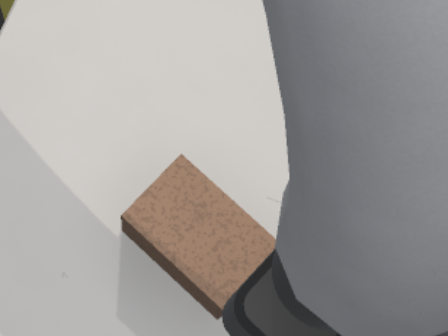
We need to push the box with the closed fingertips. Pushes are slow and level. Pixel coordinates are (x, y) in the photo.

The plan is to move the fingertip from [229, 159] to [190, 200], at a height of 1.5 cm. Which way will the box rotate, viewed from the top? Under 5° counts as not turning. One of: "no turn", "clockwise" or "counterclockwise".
counterclockwise
